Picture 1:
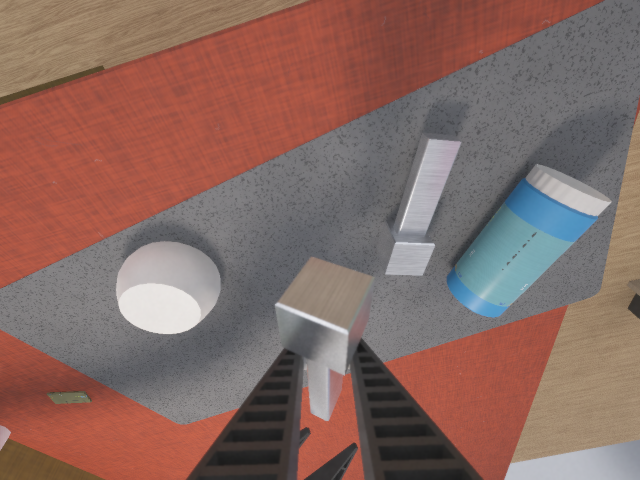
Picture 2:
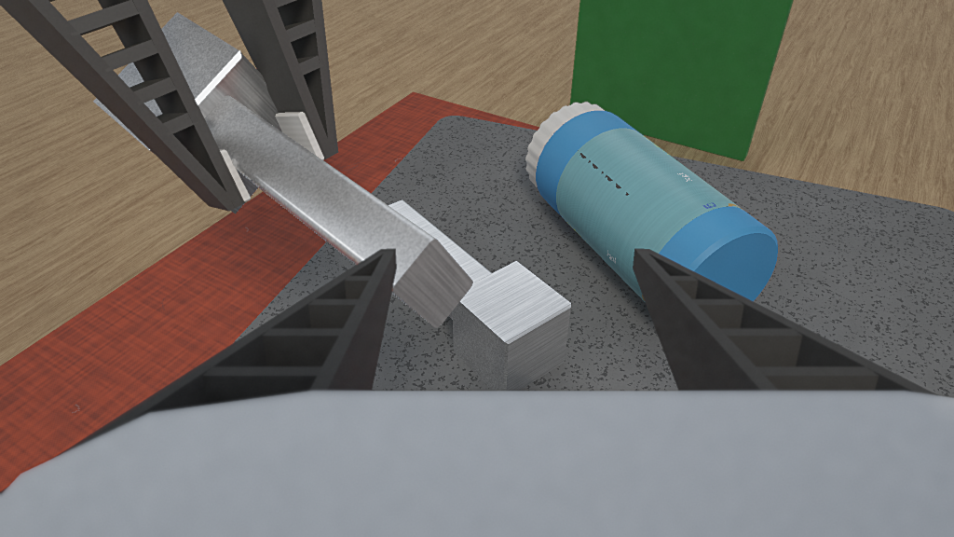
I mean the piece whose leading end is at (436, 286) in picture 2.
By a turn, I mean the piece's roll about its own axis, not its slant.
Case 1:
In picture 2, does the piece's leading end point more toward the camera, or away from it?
toward

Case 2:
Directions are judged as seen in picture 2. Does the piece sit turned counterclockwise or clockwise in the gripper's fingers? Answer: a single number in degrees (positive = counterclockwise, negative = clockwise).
27

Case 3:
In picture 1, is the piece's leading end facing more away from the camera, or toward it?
away

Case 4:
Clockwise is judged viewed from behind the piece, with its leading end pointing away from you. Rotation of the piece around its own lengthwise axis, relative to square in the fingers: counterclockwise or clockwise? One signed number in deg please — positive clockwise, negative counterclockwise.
27
